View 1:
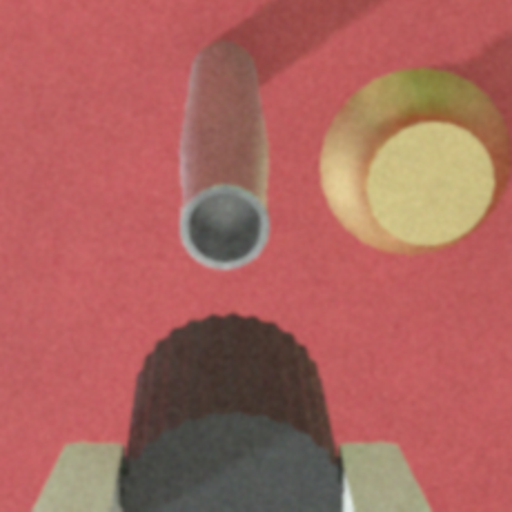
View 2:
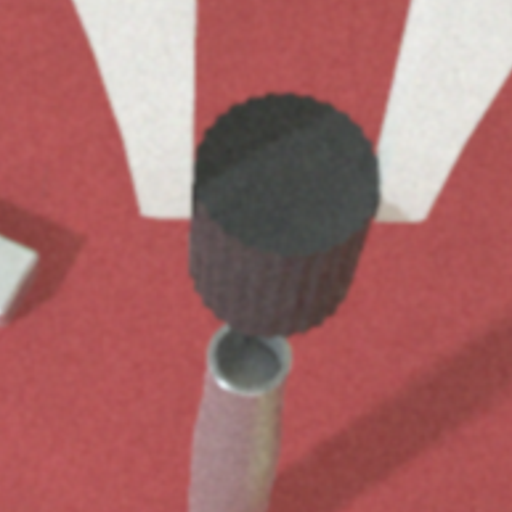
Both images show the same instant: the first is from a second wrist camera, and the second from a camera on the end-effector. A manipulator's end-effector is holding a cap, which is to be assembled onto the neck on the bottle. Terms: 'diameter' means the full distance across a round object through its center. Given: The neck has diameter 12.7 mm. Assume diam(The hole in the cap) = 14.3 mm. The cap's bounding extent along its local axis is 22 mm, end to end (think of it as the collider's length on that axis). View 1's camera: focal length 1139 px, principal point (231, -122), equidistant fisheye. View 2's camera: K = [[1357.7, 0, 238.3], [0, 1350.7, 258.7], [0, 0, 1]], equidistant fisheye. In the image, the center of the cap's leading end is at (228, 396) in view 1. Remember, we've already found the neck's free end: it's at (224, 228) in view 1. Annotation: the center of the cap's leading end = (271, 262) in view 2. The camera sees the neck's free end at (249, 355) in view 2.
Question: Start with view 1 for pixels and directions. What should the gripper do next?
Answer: Shift the cap 5.4 mm closer to the camera. Then slide it straight on.
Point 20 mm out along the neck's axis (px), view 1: (225, 277)
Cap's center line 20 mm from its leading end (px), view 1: (232, 494)
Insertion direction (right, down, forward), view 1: [-0.01, -0.01, 1.00]
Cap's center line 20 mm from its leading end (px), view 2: (285, 181)
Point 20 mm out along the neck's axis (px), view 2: (257, 300)
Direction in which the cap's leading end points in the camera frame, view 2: [-0.06, 0.43, 0.90]
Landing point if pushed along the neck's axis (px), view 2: (251, 388)
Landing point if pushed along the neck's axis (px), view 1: (226, 263)
